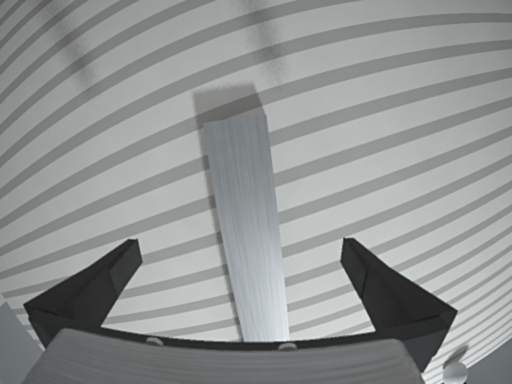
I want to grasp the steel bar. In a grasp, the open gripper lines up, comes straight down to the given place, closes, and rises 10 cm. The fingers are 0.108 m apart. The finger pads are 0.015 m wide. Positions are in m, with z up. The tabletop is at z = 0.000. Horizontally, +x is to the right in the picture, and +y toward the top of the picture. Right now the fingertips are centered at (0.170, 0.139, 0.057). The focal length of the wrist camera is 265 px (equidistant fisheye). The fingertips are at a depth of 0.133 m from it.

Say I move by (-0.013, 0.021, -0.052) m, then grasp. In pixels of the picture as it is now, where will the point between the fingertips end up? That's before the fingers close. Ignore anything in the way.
(224, 187)

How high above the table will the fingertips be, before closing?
0.005 m

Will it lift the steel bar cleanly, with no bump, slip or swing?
No
